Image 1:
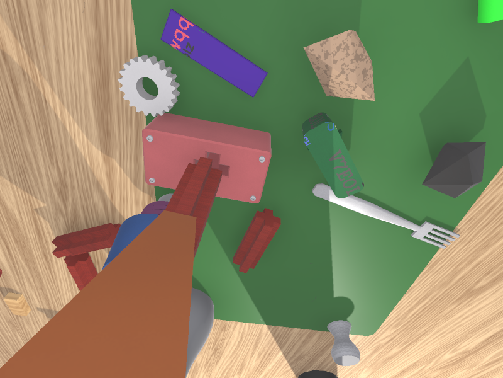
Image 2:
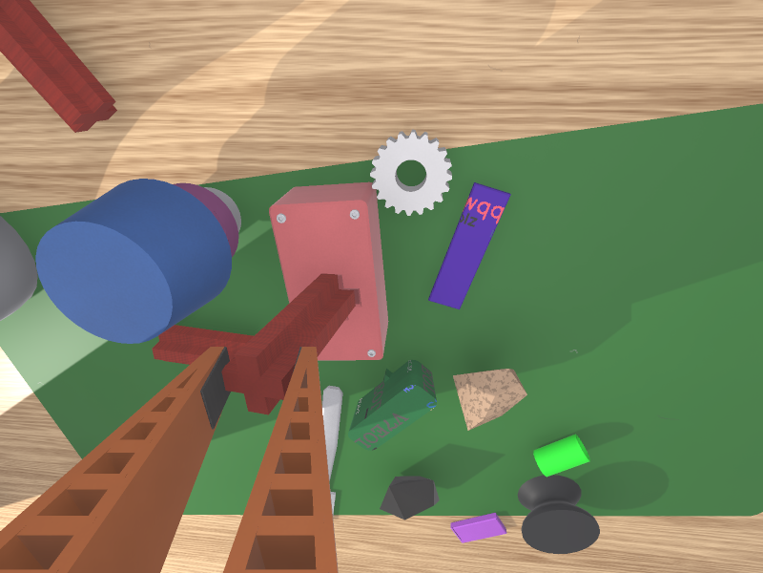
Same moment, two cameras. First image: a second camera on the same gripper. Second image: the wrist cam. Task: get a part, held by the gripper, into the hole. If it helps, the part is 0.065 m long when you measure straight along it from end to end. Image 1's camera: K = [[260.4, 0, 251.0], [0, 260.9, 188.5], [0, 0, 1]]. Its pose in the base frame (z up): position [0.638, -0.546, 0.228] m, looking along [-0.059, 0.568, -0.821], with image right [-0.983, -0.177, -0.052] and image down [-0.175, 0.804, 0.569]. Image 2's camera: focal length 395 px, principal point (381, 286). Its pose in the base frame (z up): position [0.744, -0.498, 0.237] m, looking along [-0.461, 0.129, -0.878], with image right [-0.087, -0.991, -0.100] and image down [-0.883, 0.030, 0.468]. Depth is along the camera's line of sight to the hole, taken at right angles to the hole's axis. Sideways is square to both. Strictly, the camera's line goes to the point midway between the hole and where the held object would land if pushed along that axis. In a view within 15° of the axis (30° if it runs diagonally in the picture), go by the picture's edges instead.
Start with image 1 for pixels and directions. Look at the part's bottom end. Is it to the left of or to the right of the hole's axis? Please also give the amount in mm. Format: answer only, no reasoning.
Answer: left, 3.1 mm
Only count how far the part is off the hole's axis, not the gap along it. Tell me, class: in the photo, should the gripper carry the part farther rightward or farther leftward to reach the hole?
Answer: It should carry it farther rightward.
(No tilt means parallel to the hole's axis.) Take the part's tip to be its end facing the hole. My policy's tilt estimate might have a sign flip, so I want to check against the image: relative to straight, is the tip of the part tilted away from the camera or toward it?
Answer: The tip is tilted toward the camera.
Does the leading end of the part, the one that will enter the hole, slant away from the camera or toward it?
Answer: toward
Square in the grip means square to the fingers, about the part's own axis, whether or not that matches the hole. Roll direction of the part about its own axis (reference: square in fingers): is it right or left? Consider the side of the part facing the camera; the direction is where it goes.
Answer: left
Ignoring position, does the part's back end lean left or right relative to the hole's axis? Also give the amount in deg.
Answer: left, 1°
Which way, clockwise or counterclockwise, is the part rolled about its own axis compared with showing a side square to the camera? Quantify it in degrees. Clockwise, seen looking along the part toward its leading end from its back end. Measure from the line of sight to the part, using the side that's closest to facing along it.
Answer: counterclockwise, 13°
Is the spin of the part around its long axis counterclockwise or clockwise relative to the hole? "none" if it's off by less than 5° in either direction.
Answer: none
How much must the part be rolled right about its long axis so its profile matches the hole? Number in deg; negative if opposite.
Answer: -1
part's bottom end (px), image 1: (205, 171)
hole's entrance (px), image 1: (211, 168)
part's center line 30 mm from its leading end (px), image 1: (191, 204)
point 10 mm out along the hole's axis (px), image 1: (208, 176)
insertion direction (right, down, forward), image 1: [0.05, -0.57, 0.82]
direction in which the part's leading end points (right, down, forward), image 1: [0.14, -0.69, 0.71]
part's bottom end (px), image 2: (332, 296)
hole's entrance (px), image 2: (334, 298)
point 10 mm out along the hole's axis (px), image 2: (330, 309)
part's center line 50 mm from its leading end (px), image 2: (275, 358)
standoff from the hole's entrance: 3.8 mm
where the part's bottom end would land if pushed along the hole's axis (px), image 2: (333, 292)
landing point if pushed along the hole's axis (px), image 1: (206, 168)
